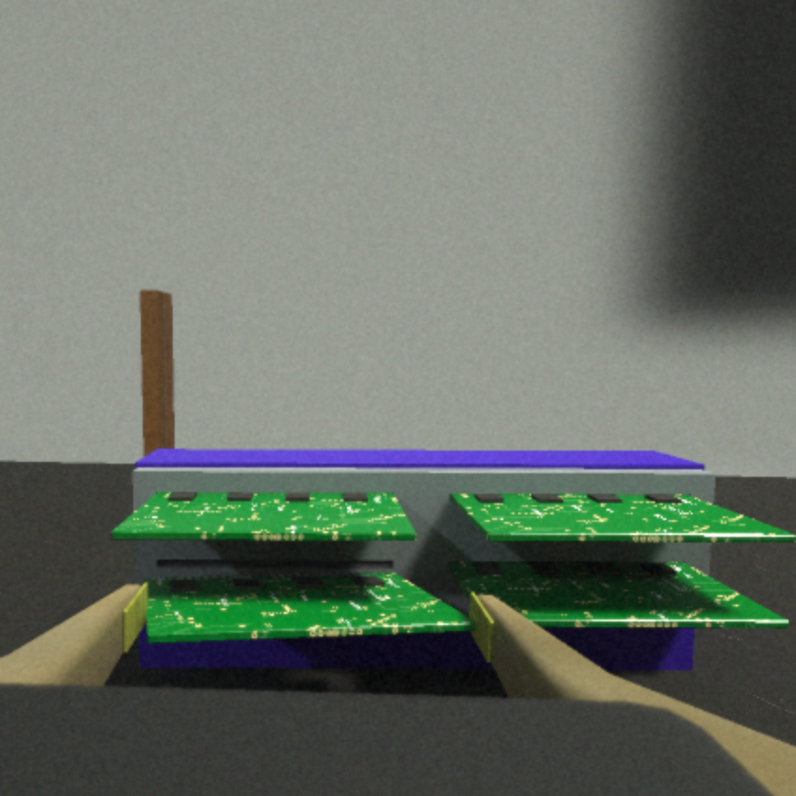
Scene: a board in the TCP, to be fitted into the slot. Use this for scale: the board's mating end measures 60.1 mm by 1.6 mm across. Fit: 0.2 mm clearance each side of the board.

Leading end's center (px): x=272, y=577
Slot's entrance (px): x=275, y=564
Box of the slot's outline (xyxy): [158, 559, 391, 568]
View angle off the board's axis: 15 degrees
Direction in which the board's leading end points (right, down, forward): [-0.21, -0.04, 0.98]
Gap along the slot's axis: 13 mm

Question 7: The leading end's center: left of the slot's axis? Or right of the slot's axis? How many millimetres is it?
0 mm

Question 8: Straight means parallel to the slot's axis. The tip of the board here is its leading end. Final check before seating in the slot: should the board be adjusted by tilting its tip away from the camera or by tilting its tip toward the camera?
It should be adjusted by tilting its tip 7° toward the camera.

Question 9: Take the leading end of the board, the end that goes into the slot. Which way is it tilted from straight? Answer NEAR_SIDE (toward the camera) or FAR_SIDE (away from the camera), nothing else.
FAR_SIDE

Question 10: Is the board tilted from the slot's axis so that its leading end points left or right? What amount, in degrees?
Left, 11 degrees

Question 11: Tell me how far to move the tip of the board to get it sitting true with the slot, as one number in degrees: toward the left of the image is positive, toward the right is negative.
-11°
